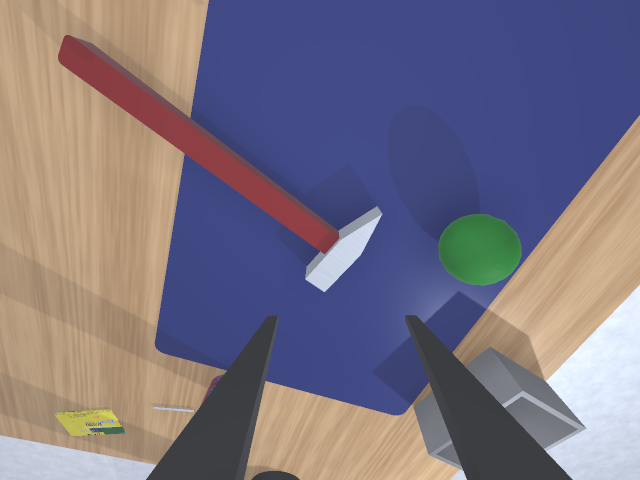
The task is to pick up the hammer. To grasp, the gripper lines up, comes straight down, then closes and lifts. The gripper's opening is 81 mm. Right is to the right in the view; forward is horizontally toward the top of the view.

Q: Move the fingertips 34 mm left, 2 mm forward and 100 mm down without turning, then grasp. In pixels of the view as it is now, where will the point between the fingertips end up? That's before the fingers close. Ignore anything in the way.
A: (301, 247)

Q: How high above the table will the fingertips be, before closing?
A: 3 mm

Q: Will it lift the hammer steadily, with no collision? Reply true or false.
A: false
